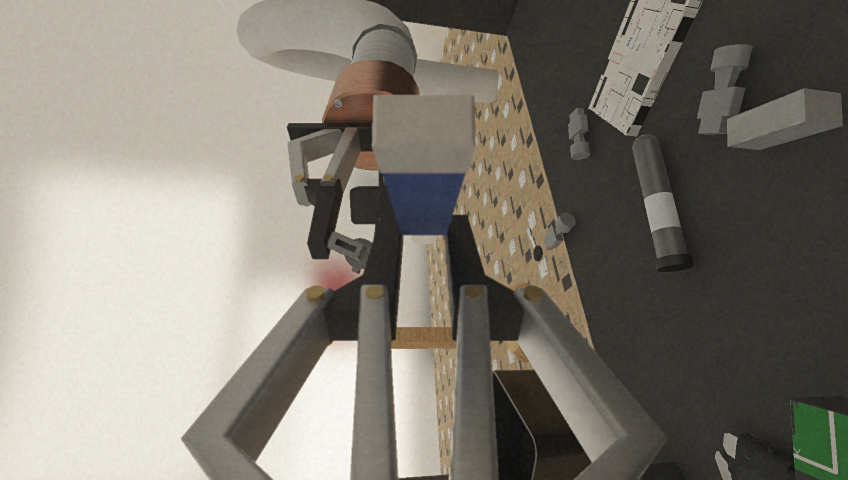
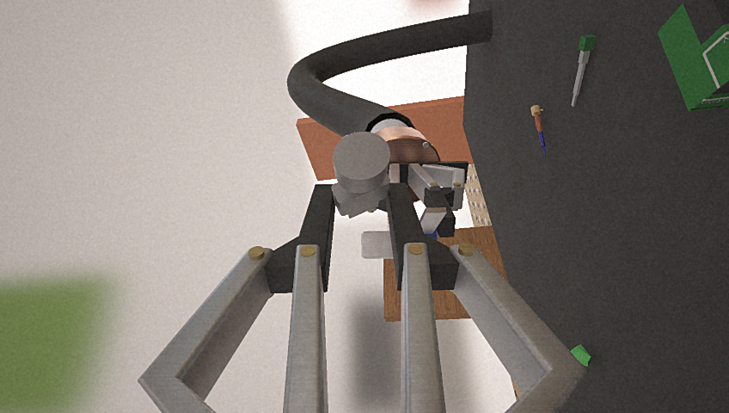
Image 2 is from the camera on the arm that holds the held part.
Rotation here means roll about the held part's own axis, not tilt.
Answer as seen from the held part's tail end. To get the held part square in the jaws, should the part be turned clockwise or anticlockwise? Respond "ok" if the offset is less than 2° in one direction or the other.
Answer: clockwise

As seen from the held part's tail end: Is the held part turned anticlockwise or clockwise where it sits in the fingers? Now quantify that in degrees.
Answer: anticlockwise, 24°

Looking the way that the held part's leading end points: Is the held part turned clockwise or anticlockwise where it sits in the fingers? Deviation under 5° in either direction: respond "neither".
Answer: anticlockwise

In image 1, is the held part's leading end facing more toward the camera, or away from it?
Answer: toward
